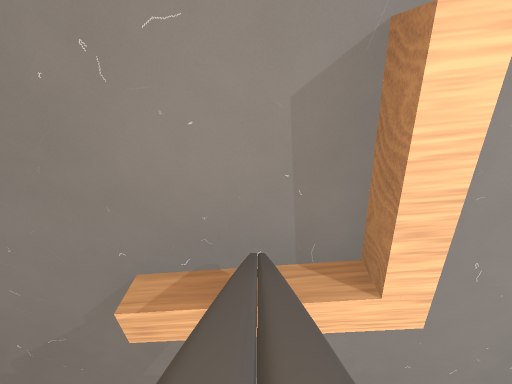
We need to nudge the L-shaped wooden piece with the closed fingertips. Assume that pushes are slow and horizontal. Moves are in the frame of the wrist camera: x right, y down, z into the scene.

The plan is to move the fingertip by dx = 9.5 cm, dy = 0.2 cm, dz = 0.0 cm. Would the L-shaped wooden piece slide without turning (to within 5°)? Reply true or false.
true

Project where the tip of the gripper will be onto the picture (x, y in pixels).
(461, 268)

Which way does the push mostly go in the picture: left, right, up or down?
right

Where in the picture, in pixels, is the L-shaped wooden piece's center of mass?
(320, 255)

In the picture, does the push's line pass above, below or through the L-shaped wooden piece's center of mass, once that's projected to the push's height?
Through it
